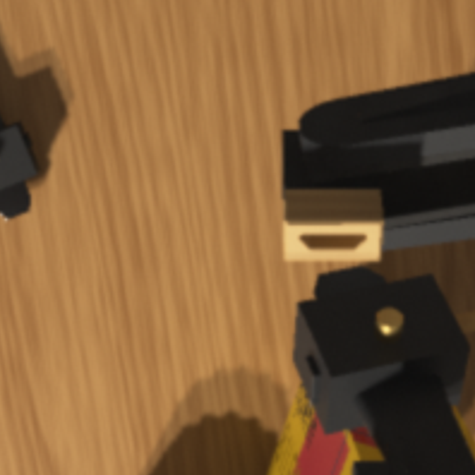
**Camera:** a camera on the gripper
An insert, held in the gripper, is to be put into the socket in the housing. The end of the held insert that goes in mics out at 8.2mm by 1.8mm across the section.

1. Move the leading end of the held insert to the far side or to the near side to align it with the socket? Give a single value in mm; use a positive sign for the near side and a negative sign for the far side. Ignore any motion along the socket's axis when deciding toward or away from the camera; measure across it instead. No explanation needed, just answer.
-13.7
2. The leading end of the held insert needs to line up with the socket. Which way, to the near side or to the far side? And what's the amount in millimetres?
13.7 mm to the far side
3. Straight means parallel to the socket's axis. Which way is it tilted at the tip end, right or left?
left
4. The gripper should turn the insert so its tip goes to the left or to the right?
So the tip goes to the right.
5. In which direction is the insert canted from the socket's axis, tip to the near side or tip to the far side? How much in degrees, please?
13 degrees to the near side
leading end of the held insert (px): (339, 272)
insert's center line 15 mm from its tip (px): (387, 372)
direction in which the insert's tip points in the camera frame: [-0.30, -0.77, 0.57]
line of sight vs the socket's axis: 33 degrees
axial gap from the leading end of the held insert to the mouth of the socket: 27.1 mm
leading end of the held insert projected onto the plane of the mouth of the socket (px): (330, 146)
